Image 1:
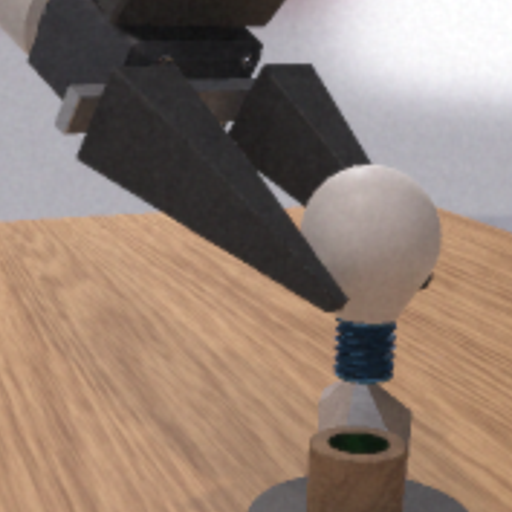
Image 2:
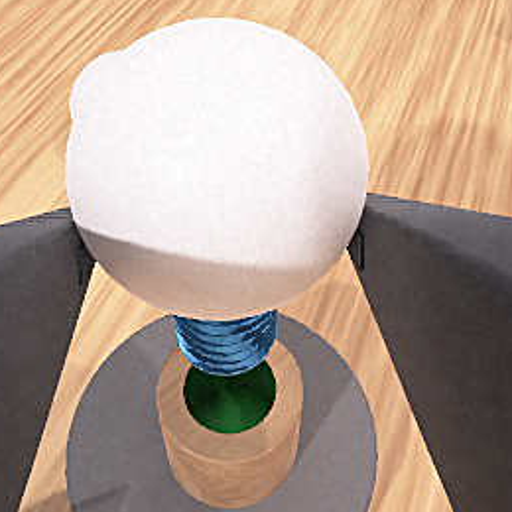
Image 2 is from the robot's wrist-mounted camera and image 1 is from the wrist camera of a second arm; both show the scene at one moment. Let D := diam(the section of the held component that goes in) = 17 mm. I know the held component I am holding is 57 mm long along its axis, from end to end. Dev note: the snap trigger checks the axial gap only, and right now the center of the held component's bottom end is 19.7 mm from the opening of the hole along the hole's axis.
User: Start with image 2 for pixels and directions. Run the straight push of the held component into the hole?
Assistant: Yes. It's lined up and straight, so guide it straight in.
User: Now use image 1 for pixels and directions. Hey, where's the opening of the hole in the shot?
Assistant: [358, 442]
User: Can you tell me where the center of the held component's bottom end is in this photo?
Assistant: [363, 375]
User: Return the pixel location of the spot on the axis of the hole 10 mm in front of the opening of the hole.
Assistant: [360, 409]
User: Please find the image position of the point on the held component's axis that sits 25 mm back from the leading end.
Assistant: [368, 286]
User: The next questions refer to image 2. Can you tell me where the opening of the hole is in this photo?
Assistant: [230, 387]
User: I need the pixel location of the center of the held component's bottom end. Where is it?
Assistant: [226, 331]
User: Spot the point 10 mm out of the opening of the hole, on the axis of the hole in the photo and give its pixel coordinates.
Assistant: [228, 361]
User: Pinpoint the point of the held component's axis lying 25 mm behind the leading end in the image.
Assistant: [222, 237]
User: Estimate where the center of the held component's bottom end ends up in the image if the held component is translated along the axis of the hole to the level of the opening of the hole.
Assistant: [229, 387]
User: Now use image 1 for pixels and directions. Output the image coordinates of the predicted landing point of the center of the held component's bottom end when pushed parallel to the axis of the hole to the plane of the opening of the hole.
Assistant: [359, 442]
